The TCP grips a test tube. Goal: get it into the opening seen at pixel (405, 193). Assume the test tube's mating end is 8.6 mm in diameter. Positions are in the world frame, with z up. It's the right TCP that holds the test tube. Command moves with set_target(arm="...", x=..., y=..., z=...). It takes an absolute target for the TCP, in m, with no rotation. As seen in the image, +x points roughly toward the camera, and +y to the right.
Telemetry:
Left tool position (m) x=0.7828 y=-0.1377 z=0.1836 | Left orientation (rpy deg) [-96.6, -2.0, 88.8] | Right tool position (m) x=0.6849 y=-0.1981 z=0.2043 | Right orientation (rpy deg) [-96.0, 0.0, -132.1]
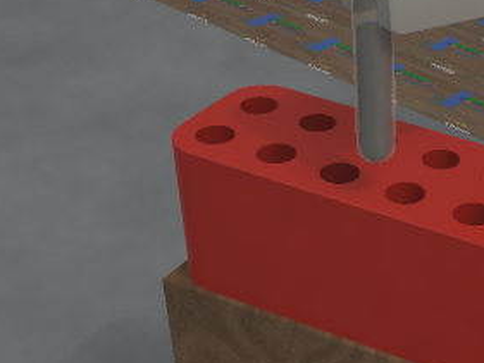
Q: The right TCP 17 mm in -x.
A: set_target(arm="right", x=0.6679, y=-0.1981, z=0.2043)

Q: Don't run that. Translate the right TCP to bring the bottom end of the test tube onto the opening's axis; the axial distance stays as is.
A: set_target(arm="right", x=0.6823, y=-0.1919, z=0.2043)
